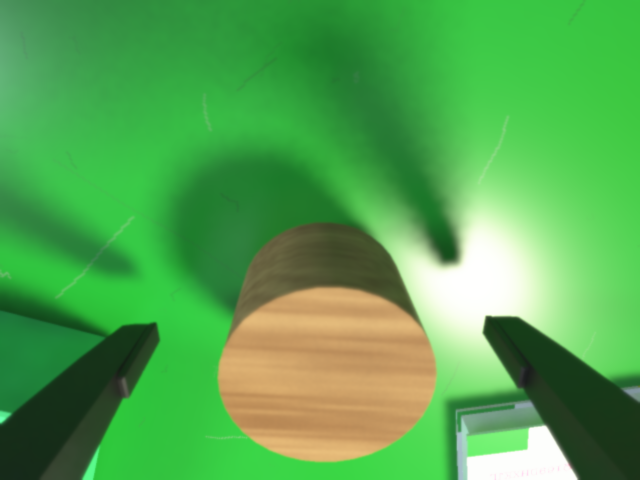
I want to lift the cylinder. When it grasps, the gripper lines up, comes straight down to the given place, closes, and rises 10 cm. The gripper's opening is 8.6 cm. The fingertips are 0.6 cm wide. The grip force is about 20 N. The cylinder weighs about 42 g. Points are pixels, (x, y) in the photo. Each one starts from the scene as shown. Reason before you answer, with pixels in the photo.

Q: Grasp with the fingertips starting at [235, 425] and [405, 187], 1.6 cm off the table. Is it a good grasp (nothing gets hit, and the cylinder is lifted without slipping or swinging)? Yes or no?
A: Way in: clear.
The fingers overlap it by 2.1 cm from their tips.
Width at the pads: 4.7 cm
Once gripped, the pads press on it about 5° from head-on.
Weight: about 42 g
Center of mass: [325, 333], 0.4 cm horizontally from the middle of where it's gripped
The pads can hold that.
Answer: Yes

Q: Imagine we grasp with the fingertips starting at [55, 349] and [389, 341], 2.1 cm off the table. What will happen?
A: Way in: a finger hits the cylinder at [407, 395].
Answer: A finger hits the cylinder on the way in.

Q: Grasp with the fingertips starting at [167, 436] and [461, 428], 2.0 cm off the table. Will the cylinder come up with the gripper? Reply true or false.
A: Way in: clear.
Between the pads: nothing. They close 0.7 cm to the side of it.
Answer: false

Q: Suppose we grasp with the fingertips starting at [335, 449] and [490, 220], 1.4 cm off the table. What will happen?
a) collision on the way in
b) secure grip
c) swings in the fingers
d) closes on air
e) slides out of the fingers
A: Way in: clear.
The fingers overlap it by 2.4 cm from their tips.
They meet a corner or a slope.
That's too steep for friction to hold.
Answer: e

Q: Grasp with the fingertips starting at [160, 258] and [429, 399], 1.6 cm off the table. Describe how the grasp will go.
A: Way in: clear.
The fingers overlap it by 2.2 cm from their tips.
Width at the pads: 4.7 cm
Once gripped, the pads press on it about 5° from head-on.
Weight: about 42 g
Center of mass: [325, 333], 0.5 cm horizontally from the middle of where it's gripped
The pads can hold that.
Answer: It's held firmly, and lifts cleanly.
